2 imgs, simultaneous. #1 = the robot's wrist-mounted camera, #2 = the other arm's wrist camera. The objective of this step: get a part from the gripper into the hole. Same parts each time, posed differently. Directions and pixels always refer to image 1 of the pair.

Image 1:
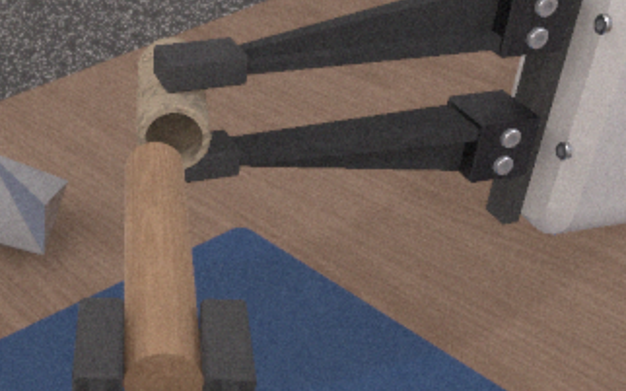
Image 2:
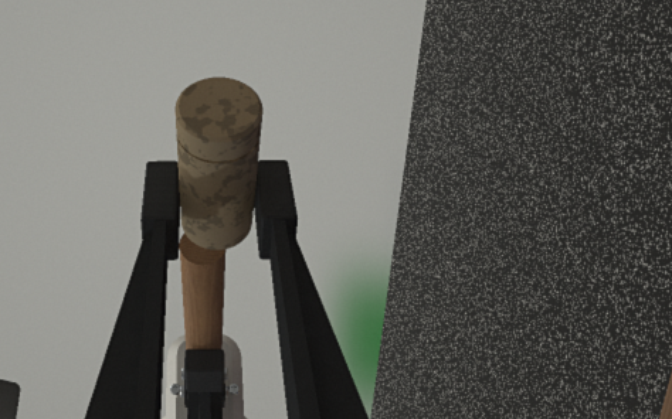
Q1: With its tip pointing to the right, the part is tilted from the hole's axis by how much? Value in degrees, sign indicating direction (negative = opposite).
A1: -1
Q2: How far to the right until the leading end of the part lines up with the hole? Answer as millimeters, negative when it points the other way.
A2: 4
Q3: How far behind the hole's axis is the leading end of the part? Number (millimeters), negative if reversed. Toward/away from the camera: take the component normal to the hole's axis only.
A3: -4
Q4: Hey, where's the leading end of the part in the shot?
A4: [154, 168]
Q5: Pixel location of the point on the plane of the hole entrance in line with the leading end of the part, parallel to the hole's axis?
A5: [153, 126]
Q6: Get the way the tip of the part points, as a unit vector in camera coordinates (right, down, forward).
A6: [0.02, -0.60, 0.80]

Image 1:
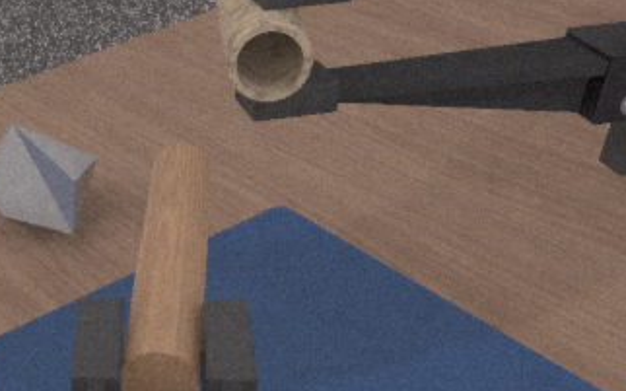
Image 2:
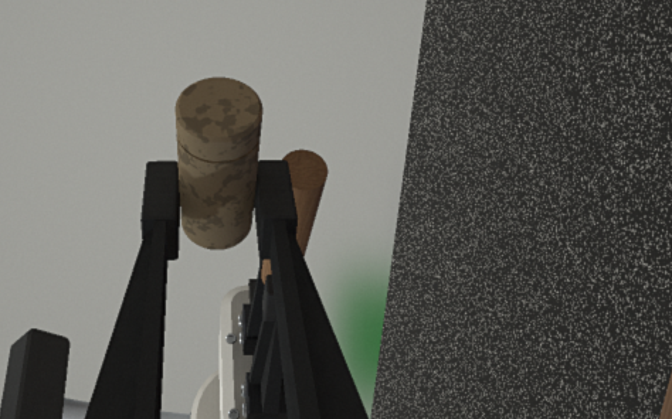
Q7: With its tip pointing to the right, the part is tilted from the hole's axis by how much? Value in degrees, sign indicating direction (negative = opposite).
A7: 5
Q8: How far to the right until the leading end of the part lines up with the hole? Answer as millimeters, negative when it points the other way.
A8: 21
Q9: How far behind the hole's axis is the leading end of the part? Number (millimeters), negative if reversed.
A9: 19
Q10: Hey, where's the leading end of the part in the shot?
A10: [182, 169]
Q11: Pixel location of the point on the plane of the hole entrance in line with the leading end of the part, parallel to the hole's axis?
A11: [182, 163]
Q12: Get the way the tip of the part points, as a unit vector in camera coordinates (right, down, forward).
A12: [0.12, -0.59, 0.80]

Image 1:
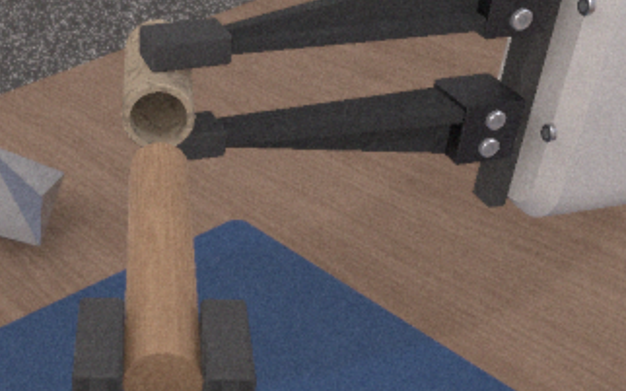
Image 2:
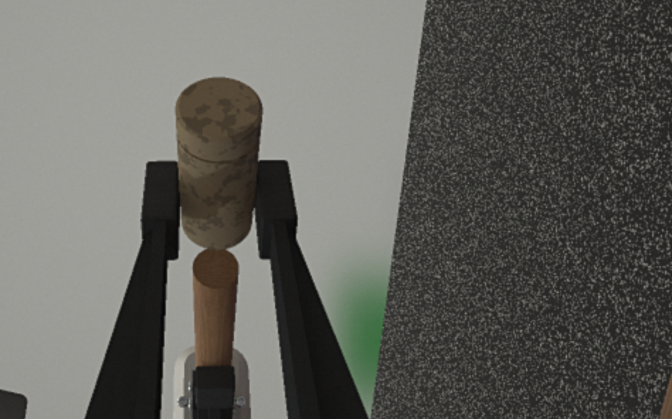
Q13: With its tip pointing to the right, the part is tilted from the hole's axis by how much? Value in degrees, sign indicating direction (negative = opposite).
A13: 0
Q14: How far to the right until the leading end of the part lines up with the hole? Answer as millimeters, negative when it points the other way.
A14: 0
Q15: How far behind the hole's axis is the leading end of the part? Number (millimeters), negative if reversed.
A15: 0
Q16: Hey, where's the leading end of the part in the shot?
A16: [159, 168]
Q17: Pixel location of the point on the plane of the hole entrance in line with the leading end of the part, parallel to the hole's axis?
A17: [158, 118]
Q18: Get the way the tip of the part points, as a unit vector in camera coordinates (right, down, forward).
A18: [0.04, -0.59, 0.80]
